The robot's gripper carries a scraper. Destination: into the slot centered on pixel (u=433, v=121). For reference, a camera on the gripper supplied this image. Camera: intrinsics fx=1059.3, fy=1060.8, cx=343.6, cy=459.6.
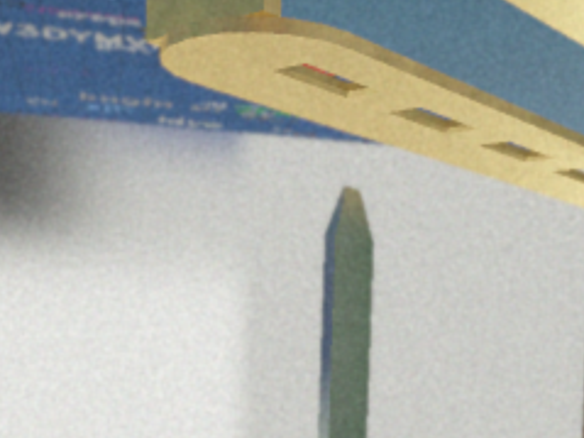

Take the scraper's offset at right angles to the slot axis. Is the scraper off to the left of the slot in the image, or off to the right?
It's off to the left.
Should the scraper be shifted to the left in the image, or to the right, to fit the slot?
It should be shifted to the right.
